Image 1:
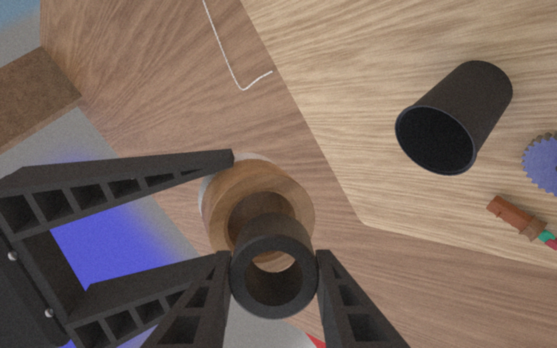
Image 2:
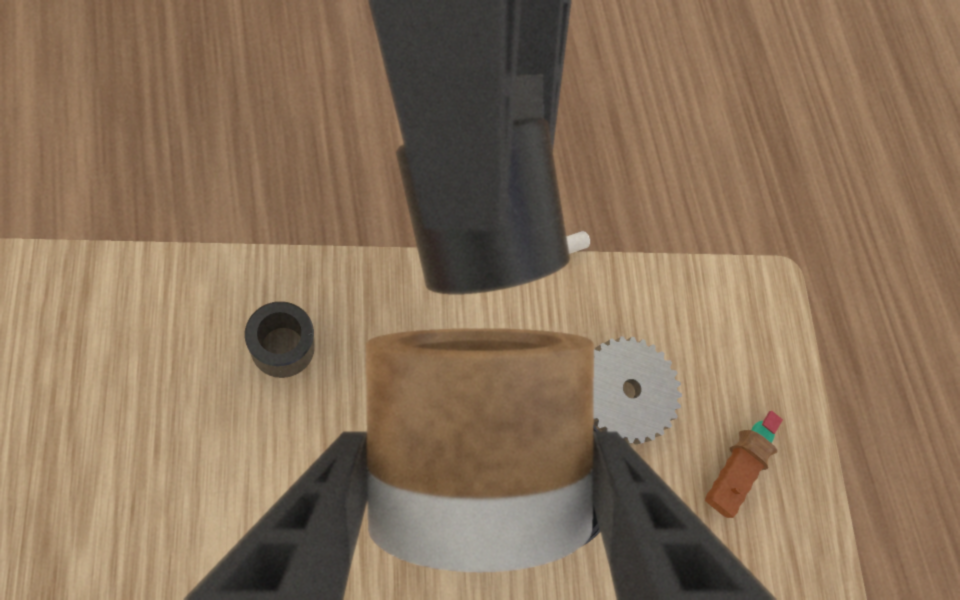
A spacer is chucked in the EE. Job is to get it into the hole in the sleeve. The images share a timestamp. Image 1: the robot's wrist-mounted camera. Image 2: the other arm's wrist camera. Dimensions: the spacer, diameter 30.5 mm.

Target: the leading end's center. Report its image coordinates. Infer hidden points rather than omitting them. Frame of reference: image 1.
(273, 249)
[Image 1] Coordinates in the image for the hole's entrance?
(263, 226)
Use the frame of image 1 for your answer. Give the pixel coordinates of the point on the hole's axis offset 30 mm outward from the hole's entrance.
(284, 257)
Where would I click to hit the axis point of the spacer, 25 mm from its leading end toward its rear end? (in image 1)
(273, 274)
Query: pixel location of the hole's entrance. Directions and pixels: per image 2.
(480, 339)
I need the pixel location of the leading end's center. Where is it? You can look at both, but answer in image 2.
(497, 269)
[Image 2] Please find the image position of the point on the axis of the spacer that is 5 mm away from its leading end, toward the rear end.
(492, 246)
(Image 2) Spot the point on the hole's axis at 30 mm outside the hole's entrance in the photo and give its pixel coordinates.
(480, 196)
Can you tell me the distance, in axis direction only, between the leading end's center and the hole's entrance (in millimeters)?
15 mm
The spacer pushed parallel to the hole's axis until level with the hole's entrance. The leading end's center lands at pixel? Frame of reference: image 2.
(497, 340)
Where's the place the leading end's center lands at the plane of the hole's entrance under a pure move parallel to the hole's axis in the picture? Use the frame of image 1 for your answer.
(264, 234)
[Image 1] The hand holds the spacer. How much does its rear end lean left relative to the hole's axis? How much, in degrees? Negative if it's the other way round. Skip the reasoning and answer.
16
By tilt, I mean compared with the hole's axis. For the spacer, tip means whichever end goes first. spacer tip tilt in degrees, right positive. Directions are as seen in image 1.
16
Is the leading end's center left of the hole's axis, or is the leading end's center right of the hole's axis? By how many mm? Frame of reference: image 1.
0 mm
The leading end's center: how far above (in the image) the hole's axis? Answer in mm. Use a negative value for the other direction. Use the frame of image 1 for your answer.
-4
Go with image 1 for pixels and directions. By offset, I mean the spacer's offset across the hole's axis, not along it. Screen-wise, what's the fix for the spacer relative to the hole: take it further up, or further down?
Take it further up on the screen.
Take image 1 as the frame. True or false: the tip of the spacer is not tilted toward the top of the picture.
True
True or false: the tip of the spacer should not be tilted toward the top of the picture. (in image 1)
False
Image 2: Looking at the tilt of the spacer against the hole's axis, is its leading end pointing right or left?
Right
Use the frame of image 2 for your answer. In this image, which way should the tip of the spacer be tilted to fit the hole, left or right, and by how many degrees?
Left, 11 degrees
